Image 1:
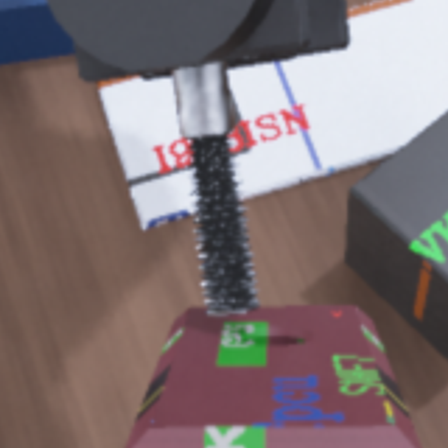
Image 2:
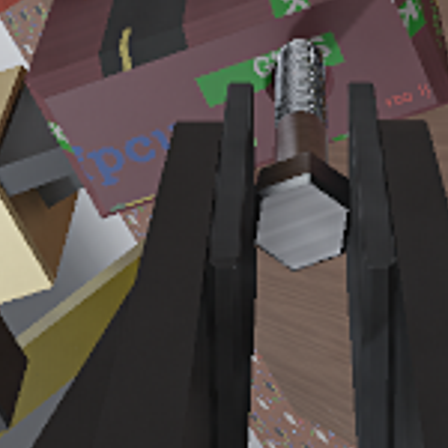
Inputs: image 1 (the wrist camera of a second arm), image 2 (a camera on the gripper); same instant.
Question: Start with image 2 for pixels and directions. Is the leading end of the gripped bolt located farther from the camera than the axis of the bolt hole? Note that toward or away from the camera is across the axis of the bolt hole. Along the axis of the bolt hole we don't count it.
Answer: no

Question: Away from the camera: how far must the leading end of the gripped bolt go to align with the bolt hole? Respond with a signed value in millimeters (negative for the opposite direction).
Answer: +3

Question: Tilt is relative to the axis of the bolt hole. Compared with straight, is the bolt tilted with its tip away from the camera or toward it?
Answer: It's tilted with its tip away from the camera.

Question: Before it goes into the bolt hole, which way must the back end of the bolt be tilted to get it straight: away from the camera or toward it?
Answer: The back end must be tilted 7.7° away from the camera.

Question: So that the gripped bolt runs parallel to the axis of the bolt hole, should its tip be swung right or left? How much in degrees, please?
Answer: left, 0.1 deg
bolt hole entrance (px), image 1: (272, 335)
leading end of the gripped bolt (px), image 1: (233, 310)
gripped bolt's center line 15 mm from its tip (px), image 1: (203, 95)
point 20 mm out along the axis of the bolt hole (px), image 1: (270, 39)
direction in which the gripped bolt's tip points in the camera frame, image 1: [0.13, 0.98, 0.16]
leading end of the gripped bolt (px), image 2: (300, 60)
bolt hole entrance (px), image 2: (298, 81)
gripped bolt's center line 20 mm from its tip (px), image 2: (301, 191)
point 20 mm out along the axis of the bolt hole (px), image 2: (299, 246)
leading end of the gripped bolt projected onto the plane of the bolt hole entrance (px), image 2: (300, 50)
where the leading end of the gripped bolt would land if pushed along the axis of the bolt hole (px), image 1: (233, 331)

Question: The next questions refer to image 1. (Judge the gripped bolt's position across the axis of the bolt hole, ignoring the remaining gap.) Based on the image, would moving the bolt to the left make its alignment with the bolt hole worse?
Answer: Yes
